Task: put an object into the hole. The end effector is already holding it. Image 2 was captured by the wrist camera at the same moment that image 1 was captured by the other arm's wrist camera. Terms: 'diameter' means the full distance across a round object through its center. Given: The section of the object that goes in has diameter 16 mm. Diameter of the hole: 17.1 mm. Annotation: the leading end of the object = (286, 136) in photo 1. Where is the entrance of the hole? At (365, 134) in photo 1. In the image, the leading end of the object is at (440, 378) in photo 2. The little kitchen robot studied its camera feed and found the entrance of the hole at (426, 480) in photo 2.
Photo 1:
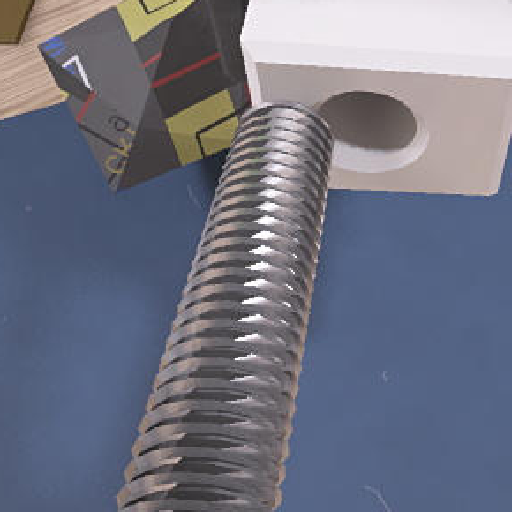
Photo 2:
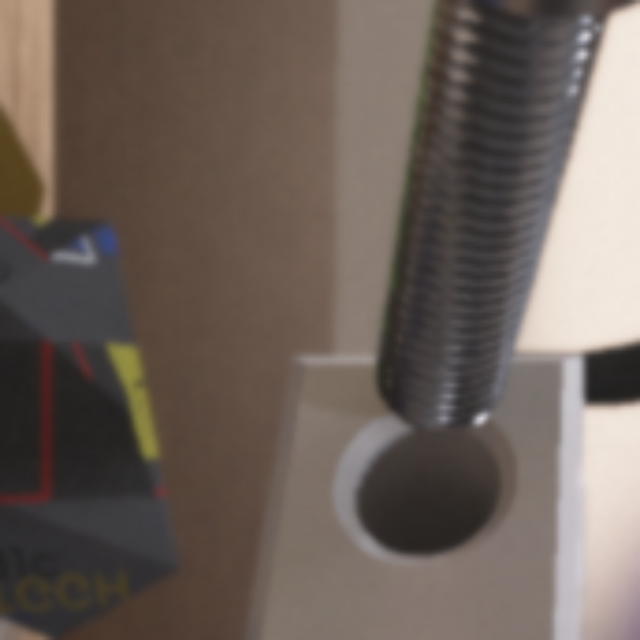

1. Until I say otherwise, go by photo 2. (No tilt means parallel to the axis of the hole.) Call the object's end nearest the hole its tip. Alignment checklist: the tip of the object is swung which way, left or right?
left
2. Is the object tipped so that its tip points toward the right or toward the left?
Its tip points toward the left.
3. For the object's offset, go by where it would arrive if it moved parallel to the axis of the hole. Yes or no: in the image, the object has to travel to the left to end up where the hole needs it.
Yes
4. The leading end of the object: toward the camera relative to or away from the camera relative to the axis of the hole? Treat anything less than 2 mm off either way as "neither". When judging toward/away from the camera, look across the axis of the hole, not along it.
Away
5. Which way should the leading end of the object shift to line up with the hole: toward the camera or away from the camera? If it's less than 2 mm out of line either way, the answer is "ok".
Toward
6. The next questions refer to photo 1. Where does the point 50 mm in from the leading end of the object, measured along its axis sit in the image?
(220, 419)
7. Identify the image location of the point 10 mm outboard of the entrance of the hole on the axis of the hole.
(361, 183)
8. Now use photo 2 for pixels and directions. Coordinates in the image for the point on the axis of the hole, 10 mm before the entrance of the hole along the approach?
(418, 437)
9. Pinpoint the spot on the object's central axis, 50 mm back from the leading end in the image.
(498, 115)
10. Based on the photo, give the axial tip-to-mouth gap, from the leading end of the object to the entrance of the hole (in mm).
2 mm
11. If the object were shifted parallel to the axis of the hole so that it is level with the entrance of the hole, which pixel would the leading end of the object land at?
(441, 386)
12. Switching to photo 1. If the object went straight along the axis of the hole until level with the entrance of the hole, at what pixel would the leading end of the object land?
(288, 127)
